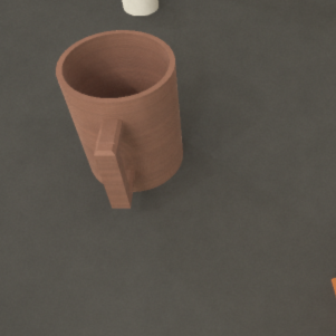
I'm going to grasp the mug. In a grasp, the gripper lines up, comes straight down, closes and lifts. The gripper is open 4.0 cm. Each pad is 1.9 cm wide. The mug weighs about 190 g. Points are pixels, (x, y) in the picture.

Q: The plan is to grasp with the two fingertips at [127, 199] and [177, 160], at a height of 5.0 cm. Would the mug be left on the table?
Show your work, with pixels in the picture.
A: Way in: clear.
Between the pads: nothing. They close 0.4 cm to the side of it.
Answer: Yes.
